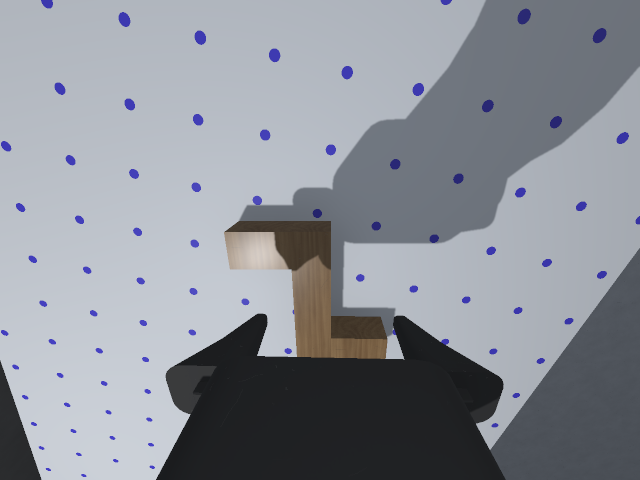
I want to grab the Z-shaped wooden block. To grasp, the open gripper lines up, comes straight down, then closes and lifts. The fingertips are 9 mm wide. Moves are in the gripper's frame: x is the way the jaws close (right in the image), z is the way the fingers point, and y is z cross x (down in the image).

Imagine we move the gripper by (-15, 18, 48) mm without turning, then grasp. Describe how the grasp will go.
It's held firmly, and lifts cleanly.

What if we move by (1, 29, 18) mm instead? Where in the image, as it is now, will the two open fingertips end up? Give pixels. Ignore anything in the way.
(277, 336) and (384, 337)

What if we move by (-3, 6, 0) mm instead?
(263, 327) and (387, 329)
